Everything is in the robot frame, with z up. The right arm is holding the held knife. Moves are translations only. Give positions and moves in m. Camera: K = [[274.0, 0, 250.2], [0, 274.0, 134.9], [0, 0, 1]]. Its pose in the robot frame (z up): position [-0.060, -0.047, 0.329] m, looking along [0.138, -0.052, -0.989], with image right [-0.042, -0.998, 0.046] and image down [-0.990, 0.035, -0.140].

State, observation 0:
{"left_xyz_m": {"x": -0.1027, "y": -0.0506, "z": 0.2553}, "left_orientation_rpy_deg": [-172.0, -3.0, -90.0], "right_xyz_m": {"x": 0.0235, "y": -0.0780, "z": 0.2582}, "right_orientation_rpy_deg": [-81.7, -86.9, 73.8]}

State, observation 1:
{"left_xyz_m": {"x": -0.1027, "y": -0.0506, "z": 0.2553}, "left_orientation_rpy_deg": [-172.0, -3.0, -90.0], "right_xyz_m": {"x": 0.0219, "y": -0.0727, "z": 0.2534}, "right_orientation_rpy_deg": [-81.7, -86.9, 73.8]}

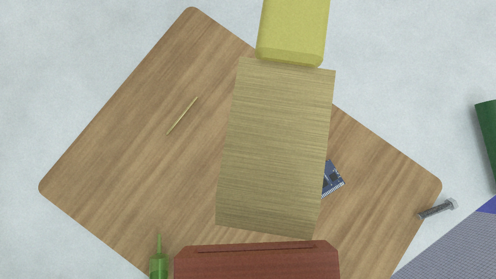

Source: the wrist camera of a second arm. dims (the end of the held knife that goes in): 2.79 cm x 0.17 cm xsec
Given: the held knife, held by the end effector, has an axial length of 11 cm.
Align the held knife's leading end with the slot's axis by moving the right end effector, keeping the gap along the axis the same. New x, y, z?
{"x": 0.0219, "y": -0.0704, "z": 0.2561}
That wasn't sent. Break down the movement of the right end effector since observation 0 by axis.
{"x": -0.0016, "y": 0.0053, "z": -0.0048}
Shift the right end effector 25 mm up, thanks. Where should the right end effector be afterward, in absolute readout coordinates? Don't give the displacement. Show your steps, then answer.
Now at {"x": 0.0219, "y": -0.0727, "z": 0.2534}
Move by {"x": 0.0000, "y": 0.0000, "z": 0.0250}
x: 0.0219 + 0.0000 = 0.0219
y: -0.0727 + 0.0000 = -0.0727
z: 0.2534 + 0.0250 = 0.2784
So: {"x": 0.0219, "y": -0.0727, "z": 0.2784}
